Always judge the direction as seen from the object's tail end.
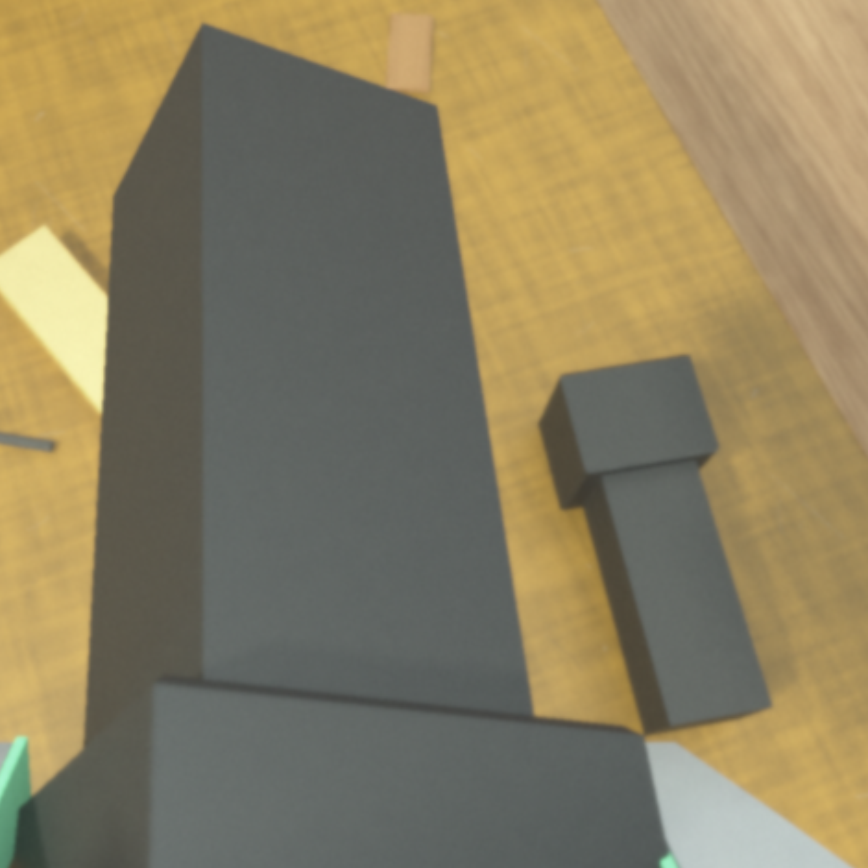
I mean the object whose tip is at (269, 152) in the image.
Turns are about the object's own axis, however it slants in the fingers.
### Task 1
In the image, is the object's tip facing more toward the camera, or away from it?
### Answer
away
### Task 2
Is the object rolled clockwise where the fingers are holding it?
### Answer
yes
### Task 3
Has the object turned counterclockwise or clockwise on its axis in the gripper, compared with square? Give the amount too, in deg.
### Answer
clockwise, 27 degrees
